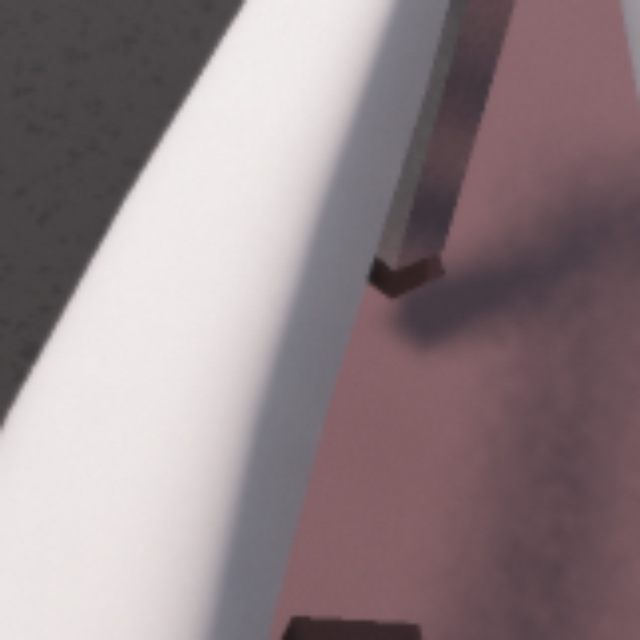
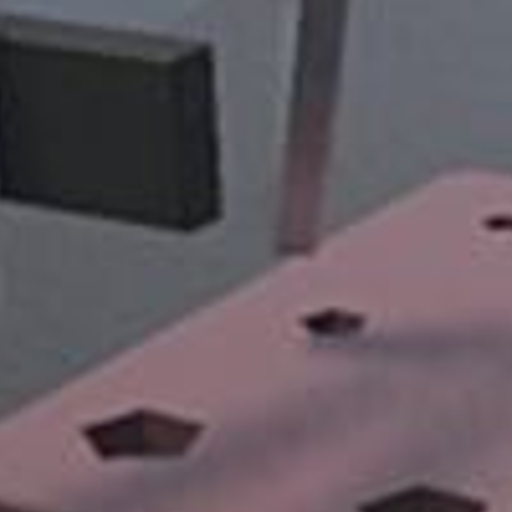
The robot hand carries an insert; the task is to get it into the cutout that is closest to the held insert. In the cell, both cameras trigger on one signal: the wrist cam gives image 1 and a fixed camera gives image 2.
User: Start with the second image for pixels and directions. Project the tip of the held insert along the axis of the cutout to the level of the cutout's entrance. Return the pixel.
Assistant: [294, 347]
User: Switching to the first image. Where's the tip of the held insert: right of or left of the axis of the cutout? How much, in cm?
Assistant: 0.00 cm
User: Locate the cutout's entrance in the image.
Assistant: [396, 257]
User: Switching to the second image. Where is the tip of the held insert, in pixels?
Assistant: [292, 244]
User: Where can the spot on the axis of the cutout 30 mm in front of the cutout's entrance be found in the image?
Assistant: [330, 96]
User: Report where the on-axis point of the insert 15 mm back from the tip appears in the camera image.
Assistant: [304, 132]
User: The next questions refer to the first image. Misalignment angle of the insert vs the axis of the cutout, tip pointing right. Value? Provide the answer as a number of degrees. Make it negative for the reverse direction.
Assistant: -8
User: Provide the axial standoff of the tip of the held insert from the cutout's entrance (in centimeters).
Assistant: 1.36
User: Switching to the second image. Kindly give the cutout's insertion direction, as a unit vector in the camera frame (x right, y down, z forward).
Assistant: [0.02, 0.95, 0.31]
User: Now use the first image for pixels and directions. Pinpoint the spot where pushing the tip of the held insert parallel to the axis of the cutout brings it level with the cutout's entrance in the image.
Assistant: [390, 341]
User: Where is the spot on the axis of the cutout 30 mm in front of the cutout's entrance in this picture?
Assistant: [415, 4]
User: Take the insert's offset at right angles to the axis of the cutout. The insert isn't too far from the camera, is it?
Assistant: No, it isn't.
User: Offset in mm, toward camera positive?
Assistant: 9.0 mm
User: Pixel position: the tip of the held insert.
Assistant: [398, 231]
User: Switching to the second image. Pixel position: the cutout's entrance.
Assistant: [334, 322]
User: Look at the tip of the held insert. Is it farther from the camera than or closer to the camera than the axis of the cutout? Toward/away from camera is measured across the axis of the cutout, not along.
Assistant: closer
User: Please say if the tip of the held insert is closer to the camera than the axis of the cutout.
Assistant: yes
